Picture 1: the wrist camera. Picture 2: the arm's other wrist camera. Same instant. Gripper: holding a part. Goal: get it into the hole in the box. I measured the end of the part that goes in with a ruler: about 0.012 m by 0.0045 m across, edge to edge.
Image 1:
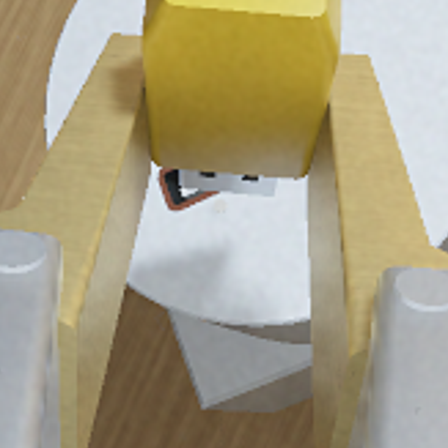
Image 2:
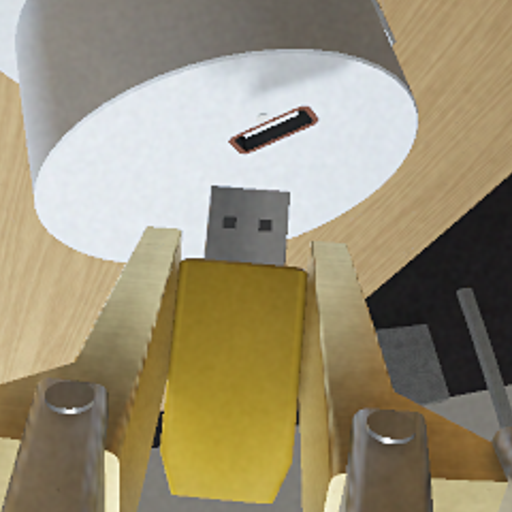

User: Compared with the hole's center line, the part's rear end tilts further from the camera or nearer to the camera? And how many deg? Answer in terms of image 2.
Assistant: Further, 8°
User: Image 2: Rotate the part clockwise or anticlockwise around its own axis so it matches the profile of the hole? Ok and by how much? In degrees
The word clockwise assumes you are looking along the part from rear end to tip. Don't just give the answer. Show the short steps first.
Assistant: Across its tip, its midline runs from (210, 188) to (289, 195)
Matched to the hole, that would run from (214, 193) to (287, 190)
So it's rolled about 24° clockwise
Answer: Anticlockwise, 24°
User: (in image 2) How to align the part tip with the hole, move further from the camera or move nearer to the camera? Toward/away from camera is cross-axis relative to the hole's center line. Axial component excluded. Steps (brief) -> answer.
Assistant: Image 2: tip at (250, 191), hole at (274, 130)
Image 1: tip at (228, 177), hole at (207, 172)
Let g be the gap along the axis, d the offset away from image 2's camera, and s the offset to the right in image 2
s ≈ -6.3 mm
In image 2 it looks 7.8 mm out along the axis: 0.86 g + 0.51 d + 0.01 s = 7.8
In image 1 it looks -1.1 mm across the axis (down is positive): -0.71 d + 0.71 s = -1.1
Solving: g = 12.0 mm, d = -4.8 mm
Answer: Further
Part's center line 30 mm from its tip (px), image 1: (239, 62)
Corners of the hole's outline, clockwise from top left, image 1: (162, 174), (241, 137), (254, 170), (174, 206)
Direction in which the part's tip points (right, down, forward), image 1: [0.01, 0.46, 0.89]
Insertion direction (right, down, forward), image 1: [0.34, 0.30, 0.89]
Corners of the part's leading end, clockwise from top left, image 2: (210, 183), (290, 190), (288, 199), (211, 192)
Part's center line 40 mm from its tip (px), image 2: (225, 458)
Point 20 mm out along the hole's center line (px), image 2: (307, 238)
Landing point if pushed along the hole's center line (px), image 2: (231, 126)
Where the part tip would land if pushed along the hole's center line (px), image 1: (254, 197)
